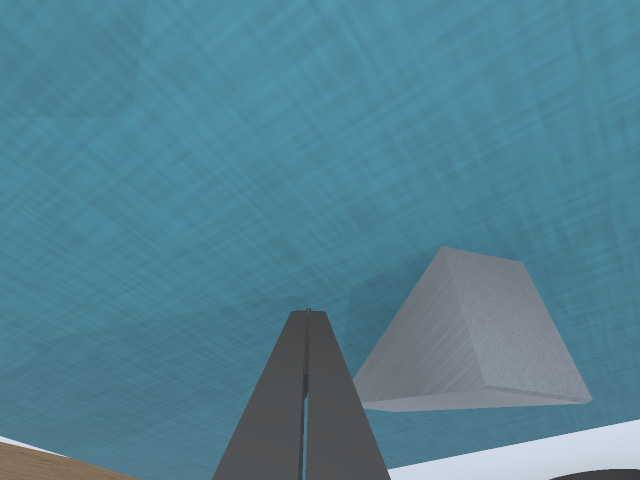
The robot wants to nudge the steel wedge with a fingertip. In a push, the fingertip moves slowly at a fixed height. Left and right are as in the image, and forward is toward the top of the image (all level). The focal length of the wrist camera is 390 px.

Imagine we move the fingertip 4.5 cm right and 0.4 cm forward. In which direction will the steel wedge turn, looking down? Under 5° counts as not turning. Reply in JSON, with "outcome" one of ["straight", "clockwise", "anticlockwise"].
{"outcome": "clockwise"}

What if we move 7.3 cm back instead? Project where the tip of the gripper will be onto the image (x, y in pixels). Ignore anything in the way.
(311, 414)

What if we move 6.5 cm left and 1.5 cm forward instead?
(94, 290)

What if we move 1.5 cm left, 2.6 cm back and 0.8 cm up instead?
(268, 382)
